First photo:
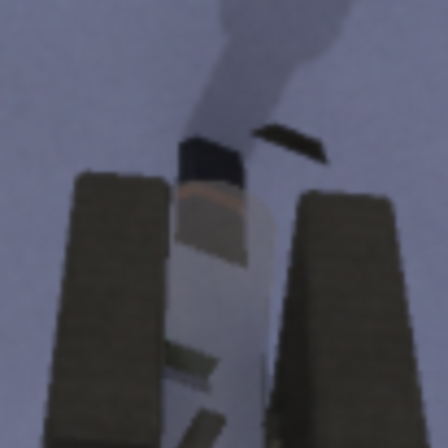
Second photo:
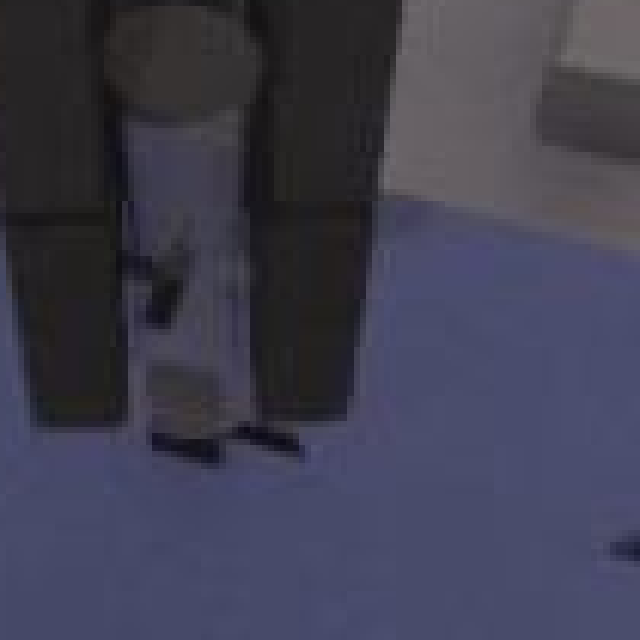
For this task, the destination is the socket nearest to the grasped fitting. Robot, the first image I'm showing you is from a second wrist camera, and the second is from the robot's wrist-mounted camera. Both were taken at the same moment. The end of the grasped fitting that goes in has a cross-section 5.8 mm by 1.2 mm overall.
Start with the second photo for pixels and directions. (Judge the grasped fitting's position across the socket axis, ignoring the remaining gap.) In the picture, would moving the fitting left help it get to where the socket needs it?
No
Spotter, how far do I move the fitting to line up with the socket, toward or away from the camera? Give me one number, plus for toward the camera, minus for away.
-1.6 mm
